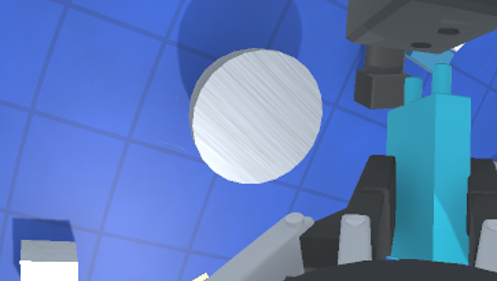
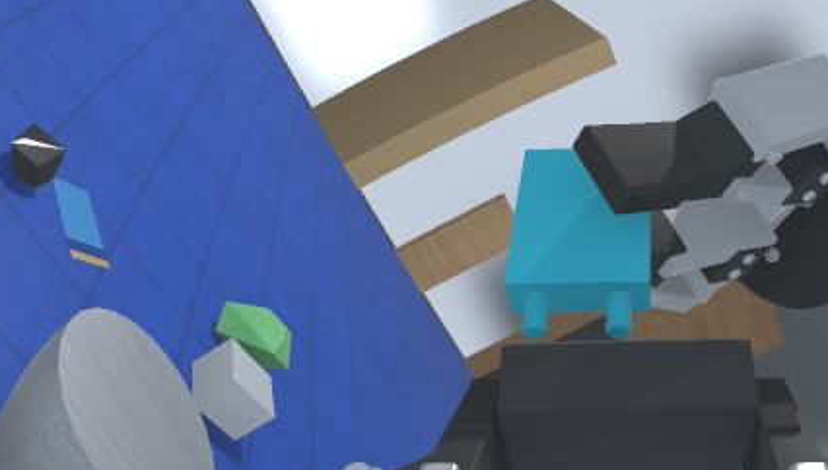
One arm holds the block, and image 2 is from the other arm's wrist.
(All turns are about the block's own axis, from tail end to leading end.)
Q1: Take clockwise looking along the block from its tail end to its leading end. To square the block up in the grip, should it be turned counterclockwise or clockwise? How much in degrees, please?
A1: Counterclockwise, 29°
